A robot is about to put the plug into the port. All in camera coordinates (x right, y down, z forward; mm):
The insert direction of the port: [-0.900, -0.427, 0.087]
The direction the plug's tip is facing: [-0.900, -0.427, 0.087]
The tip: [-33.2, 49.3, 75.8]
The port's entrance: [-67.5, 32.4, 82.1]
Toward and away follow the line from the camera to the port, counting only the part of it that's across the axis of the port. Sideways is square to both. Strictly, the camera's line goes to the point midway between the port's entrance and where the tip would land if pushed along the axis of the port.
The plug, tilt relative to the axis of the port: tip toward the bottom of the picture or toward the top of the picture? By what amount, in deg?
0°
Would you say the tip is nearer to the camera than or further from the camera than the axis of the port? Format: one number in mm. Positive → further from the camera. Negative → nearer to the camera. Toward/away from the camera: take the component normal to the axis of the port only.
-2.0
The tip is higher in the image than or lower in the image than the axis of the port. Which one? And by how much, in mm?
2.4 mm lower
